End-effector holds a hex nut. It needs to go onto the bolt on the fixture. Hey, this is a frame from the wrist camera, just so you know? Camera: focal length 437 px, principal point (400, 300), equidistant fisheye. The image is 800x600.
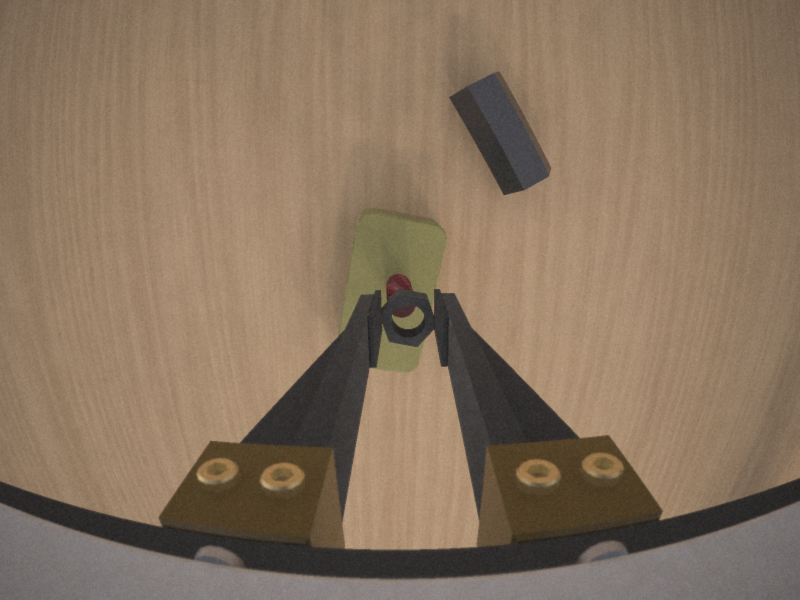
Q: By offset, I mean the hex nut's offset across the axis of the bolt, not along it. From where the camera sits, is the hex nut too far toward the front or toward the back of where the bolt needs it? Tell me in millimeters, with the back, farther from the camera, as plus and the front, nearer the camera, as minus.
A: +2.5 mm

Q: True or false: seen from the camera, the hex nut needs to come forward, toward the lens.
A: True

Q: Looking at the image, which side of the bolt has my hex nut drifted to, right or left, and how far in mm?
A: Right, 1.4 mm

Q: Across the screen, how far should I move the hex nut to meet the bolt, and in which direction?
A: 1.4 mm to the left
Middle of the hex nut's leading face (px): (408, 313)
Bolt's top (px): (401, 304)
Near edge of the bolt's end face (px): (399, 291)
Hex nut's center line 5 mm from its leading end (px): (408, 318)
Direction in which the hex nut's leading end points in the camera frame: [0.01, -0.26, 0.97]
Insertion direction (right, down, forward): [-0.05, -0.31, 0.95]
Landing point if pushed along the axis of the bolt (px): (407, 310)
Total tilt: 5°
